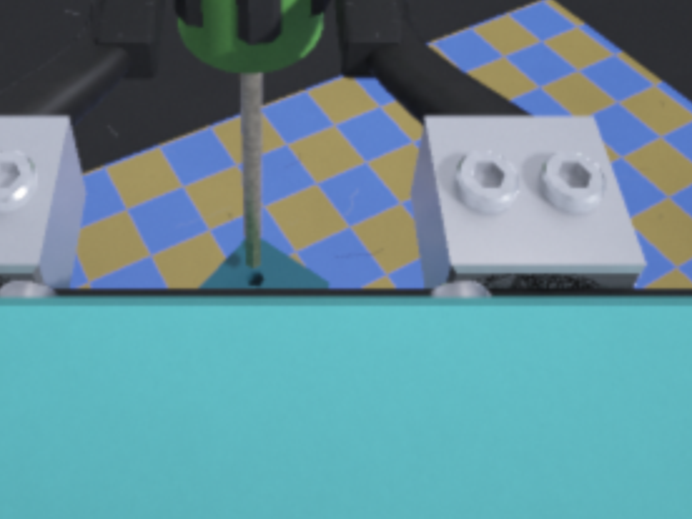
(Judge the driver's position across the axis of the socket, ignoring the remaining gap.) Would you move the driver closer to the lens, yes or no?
Yes

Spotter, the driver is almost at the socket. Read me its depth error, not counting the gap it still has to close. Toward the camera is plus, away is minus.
-1.4 mm

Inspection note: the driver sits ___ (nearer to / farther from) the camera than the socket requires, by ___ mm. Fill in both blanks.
Farther from, 1.4 mm

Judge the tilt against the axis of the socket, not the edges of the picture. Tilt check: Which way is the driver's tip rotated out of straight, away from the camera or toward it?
The tip is rotated 7° away from the camera.

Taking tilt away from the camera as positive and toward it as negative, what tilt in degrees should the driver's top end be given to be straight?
+7°

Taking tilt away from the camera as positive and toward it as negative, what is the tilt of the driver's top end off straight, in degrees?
-7°
